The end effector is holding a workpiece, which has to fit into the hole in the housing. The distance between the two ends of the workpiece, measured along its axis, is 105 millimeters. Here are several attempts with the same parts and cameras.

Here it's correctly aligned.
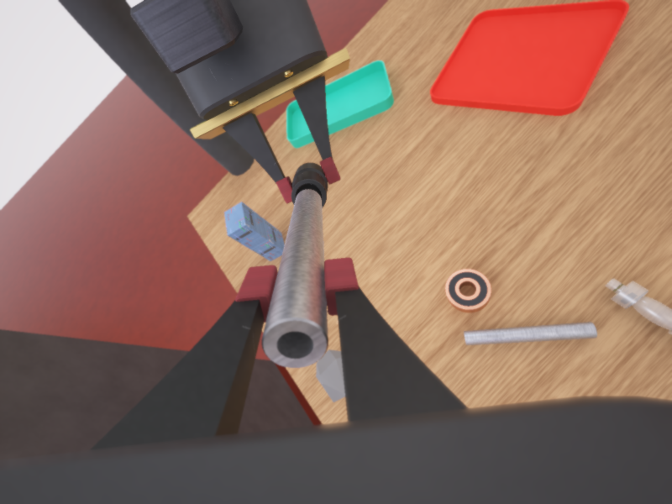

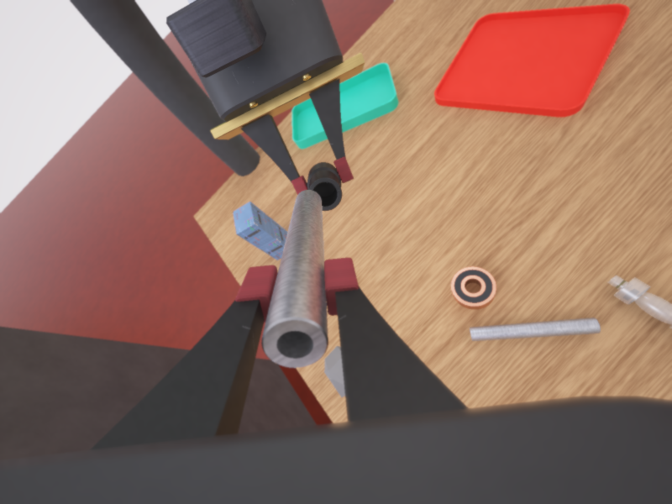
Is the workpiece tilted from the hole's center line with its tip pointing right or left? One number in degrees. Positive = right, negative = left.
0.0
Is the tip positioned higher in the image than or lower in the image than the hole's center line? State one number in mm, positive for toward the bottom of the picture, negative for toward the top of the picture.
-0.5
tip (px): (308, 202)
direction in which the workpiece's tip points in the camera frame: [-0.06, -0.44, 0.89]

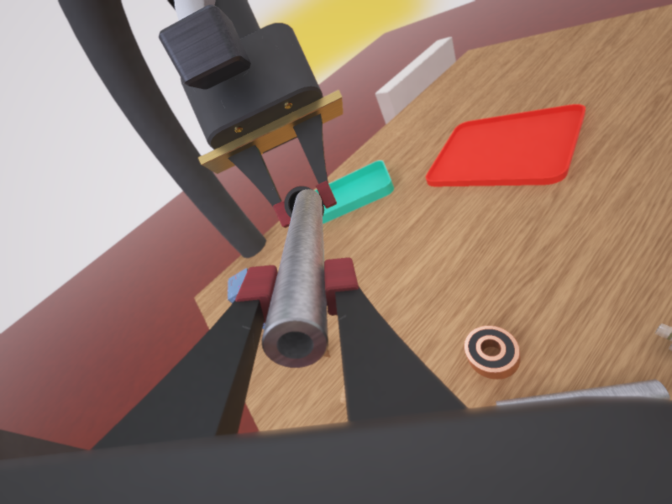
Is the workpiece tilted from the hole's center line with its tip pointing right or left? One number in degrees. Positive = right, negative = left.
-2.5
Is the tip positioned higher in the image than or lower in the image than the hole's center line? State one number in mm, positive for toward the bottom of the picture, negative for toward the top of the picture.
-0.3
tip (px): (308, 202)
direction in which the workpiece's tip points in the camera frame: [-0.06, -0.45, 0.89]
